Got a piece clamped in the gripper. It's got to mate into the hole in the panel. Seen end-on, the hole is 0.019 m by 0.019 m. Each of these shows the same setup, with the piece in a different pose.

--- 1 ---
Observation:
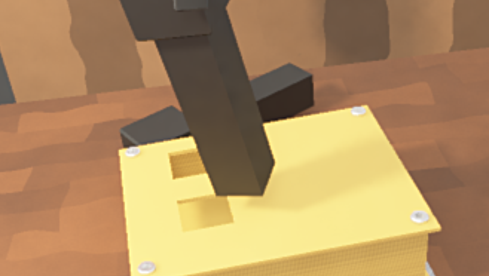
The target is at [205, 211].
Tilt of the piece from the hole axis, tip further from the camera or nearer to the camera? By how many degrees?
further, 2.4 degrees
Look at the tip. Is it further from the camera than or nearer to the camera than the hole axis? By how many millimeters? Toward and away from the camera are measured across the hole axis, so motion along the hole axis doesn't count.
further, 1 mm
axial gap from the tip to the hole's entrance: 11 mm

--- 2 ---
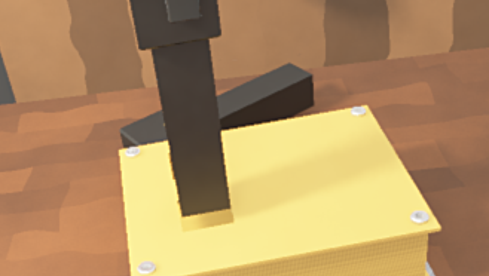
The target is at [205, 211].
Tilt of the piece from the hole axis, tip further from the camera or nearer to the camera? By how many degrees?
0.0 degrees
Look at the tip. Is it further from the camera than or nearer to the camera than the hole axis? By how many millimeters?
0 mm
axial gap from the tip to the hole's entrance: 6 mm

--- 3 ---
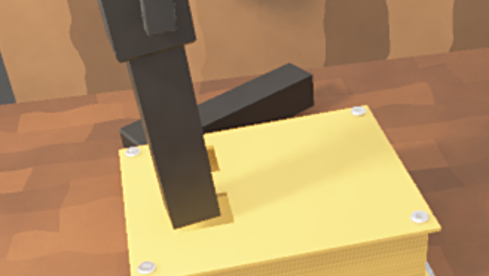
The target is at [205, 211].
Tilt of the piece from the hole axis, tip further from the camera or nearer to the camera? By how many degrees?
nearer, 3.5 degrees
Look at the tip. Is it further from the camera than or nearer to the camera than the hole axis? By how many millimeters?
0 mm
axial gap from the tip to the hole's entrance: 2 mm

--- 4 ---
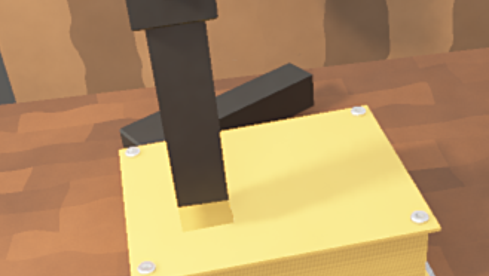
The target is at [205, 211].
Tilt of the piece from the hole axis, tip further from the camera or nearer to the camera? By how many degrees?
0.0 degrees
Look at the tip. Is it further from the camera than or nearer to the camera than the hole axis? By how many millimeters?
nearer, 6 mm
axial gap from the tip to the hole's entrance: 15 mm
